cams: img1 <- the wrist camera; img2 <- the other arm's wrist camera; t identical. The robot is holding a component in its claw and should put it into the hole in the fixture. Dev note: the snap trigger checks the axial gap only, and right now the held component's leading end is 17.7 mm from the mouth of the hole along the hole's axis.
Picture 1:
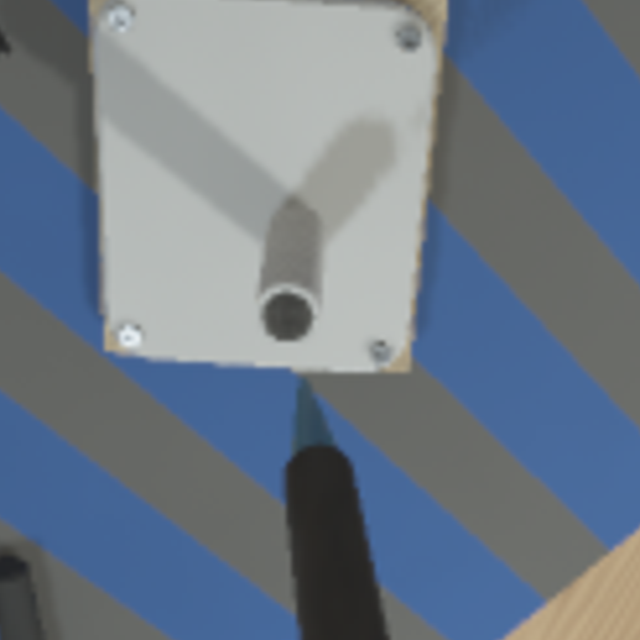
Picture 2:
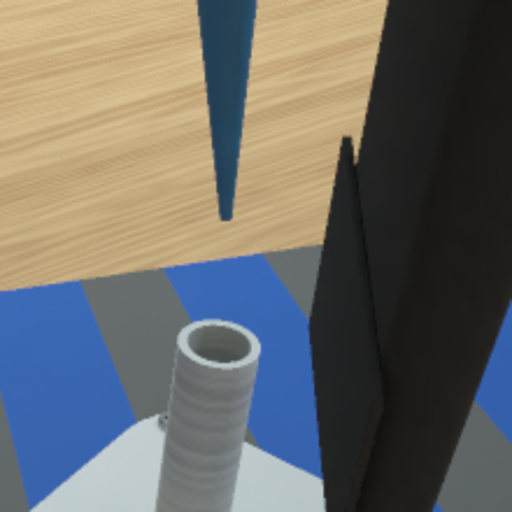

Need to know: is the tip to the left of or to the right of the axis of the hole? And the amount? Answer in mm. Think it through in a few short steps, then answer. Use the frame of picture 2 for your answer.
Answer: Tip at [225, 218], hole at [219, 343]
Gap along the axis ≈ 17.7 mm
Pushed straight in, it lands at [209, 323]
Its miss has a component of 12.1 px left
Scale that way ≈ 6.93 px/mm
Offset = 12.1 / 6.93 = 1.7 mm
Final answer: 1.7 mm left
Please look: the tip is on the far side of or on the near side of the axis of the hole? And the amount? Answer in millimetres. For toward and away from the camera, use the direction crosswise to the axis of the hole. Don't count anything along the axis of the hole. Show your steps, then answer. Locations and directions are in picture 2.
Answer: Picture 2: tip at [225, 218], hole at [219, 343]
Picture 1: tip at [303, 381], hole at [287, 317]
Let g be the gap along the axis, d the offset away from picture 2's camera, and s the offset to the right in picture 2
s ≈ -1.7 mm
In picture 2 it looks 17.2 mm out along the axis: 0.82 g + 0.57 d = 17.2
In picture 1 it looks 10.0 mm out along the axis: 0.4 g + 0.79 d + 0.47 s = 10.0
Solving: g = 17.7 mm, d = 4.7 mm
Final answer: 4.7 mm to the far side
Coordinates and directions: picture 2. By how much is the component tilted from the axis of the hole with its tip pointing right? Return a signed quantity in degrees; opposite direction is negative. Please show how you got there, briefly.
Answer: Tip at [225, 218]
20 mm back along its center line: [226, 84]
If it were straight, that would be at [246, 83]
The difference has a component of 19.1 px left
At about 7.78 px/mm, that's 19.1 / 7.78 = 2.5 mm
Its back end leans asin(2.5 / 20) = 7° that way, so its tip points right
Final answer: +7
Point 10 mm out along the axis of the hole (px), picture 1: [284, 341]
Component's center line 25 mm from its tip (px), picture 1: [313, 441]
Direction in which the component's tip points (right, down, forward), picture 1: [-0.08, -0.55, 0.83]
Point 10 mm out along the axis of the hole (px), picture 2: [228, 284]
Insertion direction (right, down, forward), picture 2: [-0.09, 0.79, 0.60]
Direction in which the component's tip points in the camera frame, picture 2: [0.04, 0.78, 0.62]
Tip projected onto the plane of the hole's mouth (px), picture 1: [307, 336]
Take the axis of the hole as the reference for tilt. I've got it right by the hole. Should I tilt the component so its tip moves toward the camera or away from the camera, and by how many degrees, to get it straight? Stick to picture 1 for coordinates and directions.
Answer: Tip toward the camera, 6°
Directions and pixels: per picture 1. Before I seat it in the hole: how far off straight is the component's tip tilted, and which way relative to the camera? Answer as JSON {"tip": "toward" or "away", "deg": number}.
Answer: {"tip": "away", "deg": 6}
